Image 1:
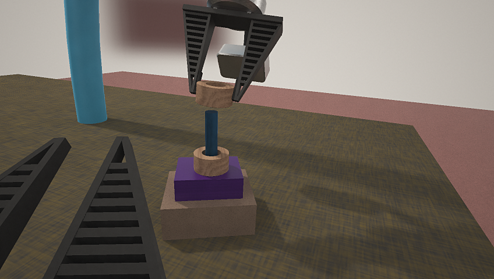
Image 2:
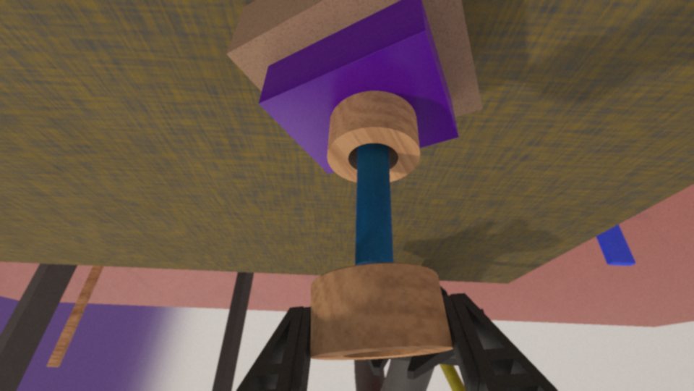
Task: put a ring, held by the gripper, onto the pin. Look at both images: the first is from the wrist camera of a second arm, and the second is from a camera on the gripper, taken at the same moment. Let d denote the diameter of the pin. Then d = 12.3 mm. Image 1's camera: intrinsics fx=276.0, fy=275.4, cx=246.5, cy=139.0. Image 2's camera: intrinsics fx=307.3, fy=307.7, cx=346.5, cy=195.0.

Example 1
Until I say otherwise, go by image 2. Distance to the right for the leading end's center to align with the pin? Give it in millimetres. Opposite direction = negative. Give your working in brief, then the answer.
Leading end at [373, 283], pin at [374, 266]
Gap along the axis ≈ 7.1 mm
Pushed straight on, it lands at [373, 259]
Its miss has a component of 0.5 px to the left
Scale that way ≈ 3.27 px/mm
Offset = 0.5 / 3.27 = 0.2 mm
Answer: 0.2

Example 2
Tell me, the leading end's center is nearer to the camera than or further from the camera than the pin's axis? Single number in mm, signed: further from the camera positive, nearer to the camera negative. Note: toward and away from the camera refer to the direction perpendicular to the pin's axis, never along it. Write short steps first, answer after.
Image 2: leading end at [373, 283], pin at [374, 266]
Image 1: leading end at [214, 102], pin at [211, 111]
Let g be the gap along the axis, d the offset away from image 2's camera, and s the offset to the right in image 2
s ≈ -0.2 mm
In image 2 it looks 4.5 mm out along the axis: 0.95 g + 0.3 d = 4.5
In image 1 it looks 8.6 mm out along the axis: 0.97 g - 0.24 d - 0.09 s = 8.6
Solving: g = 7.0 mm, d = -7.3 mm
Answer: -7.3

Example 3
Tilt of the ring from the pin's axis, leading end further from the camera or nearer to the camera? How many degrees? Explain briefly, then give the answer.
If it were straight, the ring would be seen about 75° from end-on
It's seen about 75° from end-on
Its rear end leans 75 - 75 = 0°
Answer: 0 degrees

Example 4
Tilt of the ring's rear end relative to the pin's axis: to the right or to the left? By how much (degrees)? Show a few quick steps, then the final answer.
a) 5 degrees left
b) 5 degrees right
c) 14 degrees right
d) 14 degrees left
Leading end at [373, 283]
10 mm back along its center line: [377, 320]
If it were straight, that would be at [374, 320]
The difference has a component of 3.3 px to the right
At about 3.74 px/mm, that's 3.3 / 3.74 = 0.9 mm
Its rear end leans asin(0.9 / 10) = 5° that way, so its leading end points to the left
Answer: b
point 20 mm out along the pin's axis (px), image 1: [211, 90]
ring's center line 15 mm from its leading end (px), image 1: [215, 87]
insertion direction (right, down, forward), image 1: [-0.05, 0.94, 0.35]
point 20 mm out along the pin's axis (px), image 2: [374, 335]
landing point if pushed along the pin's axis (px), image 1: [214, 109]

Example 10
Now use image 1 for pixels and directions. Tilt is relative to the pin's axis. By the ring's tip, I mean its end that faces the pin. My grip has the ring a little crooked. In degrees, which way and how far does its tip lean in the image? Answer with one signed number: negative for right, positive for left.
5°

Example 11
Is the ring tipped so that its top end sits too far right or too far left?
right
